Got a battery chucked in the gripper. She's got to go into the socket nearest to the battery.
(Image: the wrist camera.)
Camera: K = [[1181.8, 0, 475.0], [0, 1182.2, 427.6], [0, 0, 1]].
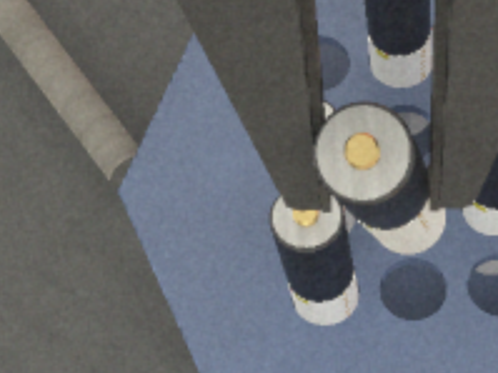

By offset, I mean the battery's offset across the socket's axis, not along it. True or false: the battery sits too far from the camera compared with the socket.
False

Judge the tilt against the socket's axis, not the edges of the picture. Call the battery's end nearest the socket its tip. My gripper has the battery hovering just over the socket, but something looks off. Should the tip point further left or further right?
Further left.

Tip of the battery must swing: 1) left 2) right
1

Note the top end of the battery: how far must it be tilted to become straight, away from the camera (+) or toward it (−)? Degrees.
18°

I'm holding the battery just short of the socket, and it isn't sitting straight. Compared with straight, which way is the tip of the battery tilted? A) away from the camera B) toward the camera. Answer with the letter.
A
